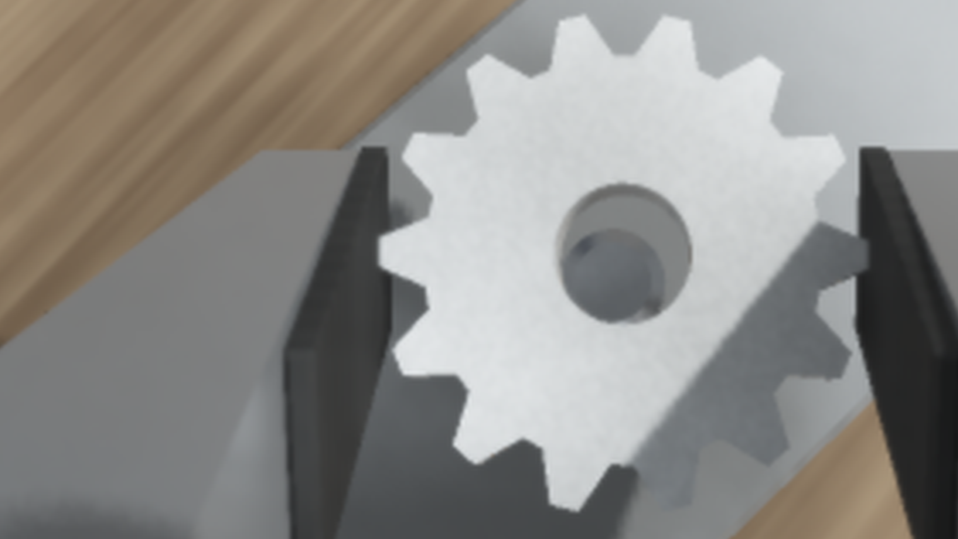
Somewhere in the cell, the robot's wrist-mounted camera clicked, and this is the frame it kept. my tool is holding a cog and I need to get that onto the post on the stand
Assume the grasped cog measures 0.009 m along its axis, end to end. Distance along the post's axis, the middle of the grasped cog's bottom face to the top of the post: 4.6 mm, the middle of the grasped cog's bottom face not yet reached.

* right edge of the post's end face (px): (651, 282)
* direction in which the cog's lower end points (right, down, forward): [0.01, 0.31, 0.95]
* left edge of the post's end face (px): (573, 282)

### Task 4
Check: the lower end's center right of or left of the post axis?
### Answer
right

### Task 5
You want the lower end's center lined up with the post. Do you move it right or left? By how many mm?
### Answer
1.0 mm left
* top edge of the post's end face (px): (612, 242)
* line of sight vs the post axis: 4.2°
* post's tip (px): (612, 282)
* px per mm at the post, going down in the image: 12.1

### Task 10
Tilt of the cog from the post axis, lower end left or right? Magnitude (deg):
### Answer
0.8° right
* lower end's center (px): (624, 261)
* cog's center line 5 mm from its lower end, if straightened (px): (624, 256)

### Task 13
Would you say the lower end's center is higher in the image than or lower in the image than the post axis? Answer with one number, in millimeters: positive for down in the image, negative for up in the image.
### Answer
-1.3

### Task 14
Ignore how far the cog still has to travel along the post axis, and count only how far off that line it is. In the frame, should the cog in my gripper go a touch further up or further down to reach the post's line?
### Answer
down
